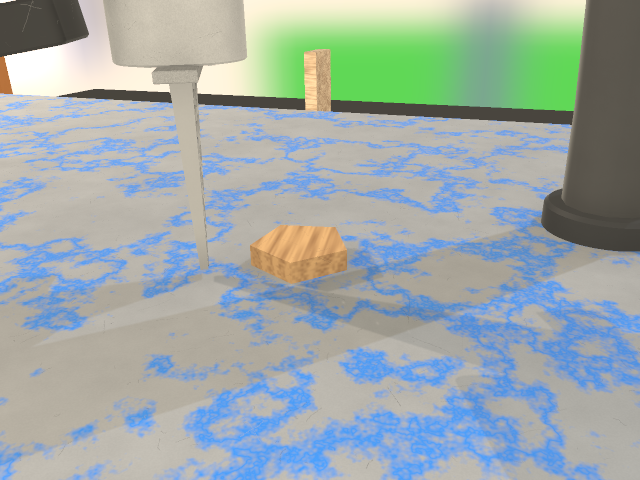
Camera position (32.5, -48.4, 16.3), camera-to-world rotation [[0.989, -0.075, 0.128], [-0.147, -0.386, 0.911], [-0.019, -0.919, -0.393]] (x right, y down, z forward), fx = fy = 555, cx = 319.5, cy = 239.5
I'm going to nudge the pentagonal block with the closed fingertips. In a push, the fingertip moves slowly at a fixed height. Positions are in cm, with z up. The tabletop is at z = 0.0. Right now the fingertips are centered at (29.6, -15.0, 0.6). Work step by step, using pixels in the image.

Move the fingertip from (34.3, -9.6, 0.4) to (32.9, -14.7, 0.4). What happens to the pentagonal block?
Center of mass: (301, 251)
Path: (271, 233) to (256, 263)
Looking along the push, its line passes 2.8 cm right of the center of mass.
Pushing on the right turns it counterclockwise.
Answer: It slides, and turns counterclockwise by about 15° (seen from above).
